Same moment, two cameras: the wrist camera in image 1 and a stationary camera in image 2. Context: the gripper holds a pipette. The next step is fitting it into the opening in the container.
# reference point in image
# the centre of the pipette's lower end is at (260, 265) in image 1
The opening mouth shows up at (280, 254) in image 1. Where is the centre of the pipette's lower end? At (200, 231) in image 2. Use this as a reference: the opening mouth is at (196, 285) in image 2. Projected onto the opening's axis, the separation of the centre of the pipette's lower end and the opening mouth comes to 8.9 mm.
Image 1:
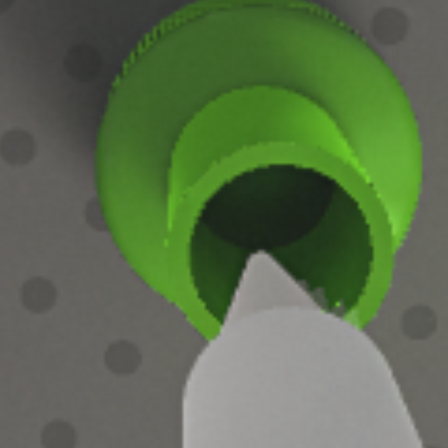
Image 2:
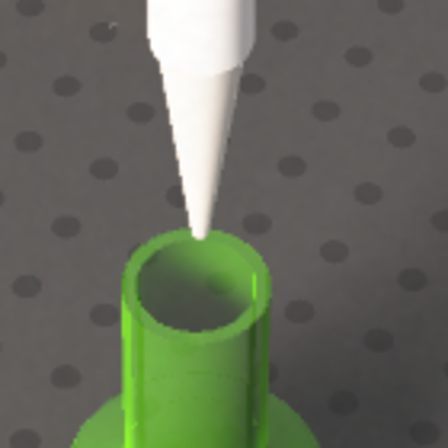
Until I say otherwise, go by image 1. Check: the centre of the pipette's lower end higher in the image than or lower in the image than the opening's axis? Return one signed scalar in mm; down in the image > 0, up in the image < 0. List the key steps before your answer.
Tip at (260, 265), opening at (280, 254)
Gap along the axis ≈ 8.9 mm
Pushed straight in, it lands at (256, 243)
Its miss has a component of 11.8 px up in the image
Scale that way ≈ 10.47 px/mm
Offset = 11.8 / 10.47 = 1.1 mm
=> -1.1
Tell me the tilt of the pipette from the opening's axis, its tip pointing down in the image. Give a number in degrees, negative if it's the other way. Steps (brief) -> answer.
Tip at (260, 265)
30 mm back along its center line: (281, 364)
If it were straight, that would be at (280, 365)
The difference has a component of 0.3 px up in the image
At about 13.73 px/mm, that's 0.3 / 13.73 = 0.0 mm
Its tail end leans asin(0.0 / 30) = 0° that way
=> 0
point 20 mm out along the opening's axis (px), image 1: (294, 310)
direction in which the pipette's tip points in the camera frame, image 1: [-0.03, -0.19, 0.98]
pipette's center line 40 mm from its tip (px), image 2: (201, 38)
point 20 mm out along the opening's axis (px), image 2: (196, 193)
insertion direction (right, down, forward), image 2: [-0.08, 0.65, 0.76]
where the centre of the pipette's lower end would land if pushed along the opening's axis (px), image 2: (200, 271)
